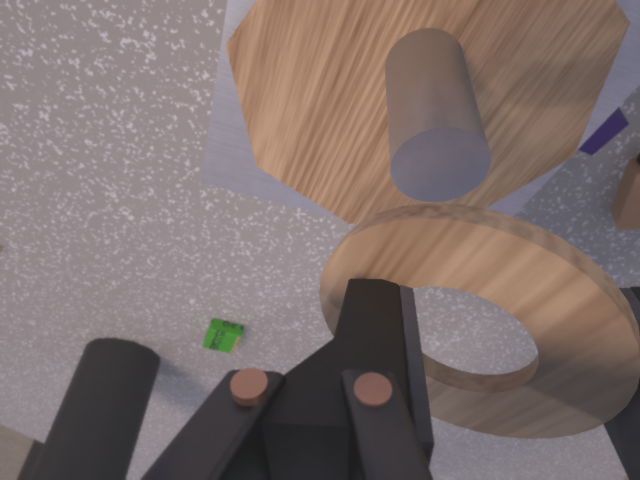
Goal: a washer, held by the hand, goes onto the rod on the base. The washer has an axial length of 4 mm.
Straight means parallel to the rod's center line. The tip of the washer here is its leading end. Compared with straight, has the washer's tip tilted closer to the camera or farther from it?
Farther from the camera.
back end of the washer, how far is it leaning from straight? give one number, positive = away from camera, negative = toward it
-14°
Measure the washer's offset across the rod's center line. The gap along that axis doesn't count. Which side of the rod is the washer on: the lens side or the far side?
the far side
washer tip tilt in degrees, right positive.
20
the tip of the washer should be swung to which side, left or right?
left
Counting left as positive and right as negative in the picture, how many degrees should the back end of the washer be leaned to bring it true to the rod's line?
-20°
